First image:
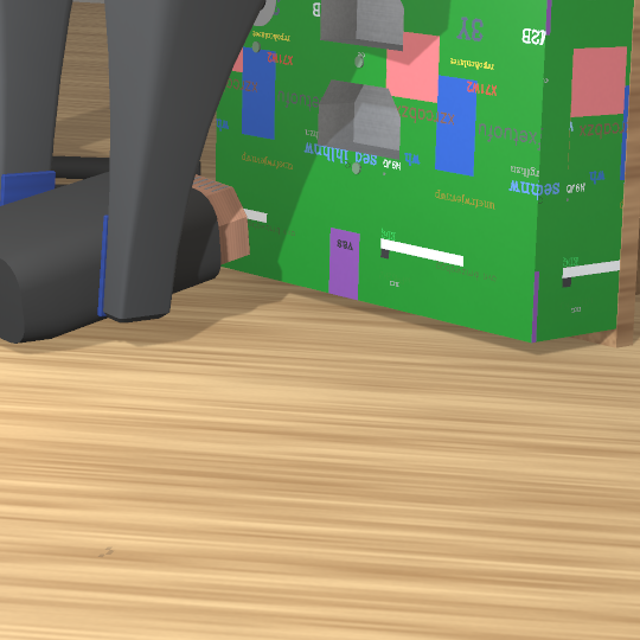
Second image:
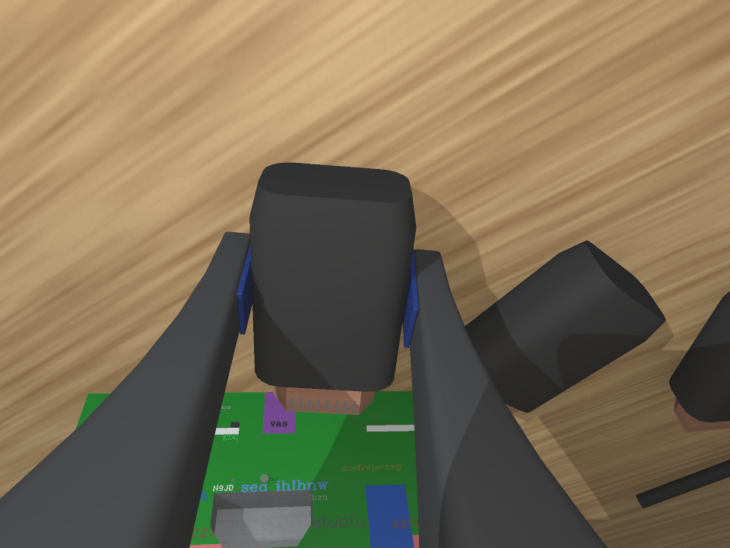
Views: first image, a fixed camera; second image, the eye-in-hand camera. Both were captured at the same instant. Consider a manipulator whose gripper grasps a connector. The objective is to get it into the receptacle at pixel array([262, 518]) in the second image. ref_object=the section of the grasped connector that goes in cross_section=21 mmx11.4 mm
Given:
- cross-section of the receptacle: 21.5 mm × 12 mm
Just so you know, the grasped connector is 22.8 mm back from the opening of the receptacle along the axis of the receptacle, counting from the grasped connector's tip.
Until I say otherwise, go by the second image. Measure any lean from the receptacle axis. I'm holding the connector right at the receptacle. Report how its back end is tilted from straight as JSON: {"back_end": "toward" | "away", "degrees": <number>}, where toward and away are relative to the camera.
{"back_end": "away", "degrees": 11}
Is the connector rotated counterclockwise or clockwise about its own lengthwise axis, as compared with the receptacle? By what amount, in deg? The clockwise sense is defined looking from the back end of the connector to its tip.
6° clockwise
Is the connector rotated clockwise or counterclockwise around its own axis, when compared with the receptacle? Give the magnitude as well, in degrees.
6° clockwise
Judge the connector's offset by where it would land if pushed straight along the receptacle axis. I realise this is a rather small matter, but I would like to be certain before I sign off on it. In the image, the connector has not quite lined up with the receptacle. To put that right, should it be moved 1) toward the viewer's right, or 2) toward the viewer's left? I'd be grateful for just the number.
2
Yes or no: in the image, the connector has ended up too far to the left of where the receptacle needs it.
No
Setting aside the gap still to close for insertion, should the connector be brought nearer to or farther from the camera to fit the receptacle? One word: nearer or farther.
nearer
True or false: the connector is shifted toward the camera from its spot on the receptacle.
False
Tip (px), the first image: (209, 208)
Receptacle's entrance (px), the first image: (358, 118)
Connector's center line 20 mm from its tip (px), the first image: (115, 240)
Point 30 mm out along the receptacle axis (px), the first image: (222, 126)
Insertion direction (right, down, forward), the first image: [0.69, -0.13, 0.71]
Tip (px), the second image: (324, 393)
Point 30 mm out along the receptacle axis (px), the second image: (258, 446)
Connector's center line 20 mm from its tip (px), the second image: (328, 316)
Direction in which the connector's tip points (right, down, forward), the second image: [-0.08, 0.85, 0.52]
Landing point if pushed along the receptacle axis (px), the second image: (318, 448)
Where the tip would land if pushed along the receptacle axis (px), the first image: (310, 198)
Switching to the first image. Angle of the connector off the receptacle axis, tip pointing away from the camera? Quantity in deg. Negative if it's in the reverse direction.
-1
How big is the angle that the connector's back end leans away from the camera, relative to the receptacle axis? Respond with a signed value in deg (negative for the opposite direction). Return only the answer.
+1
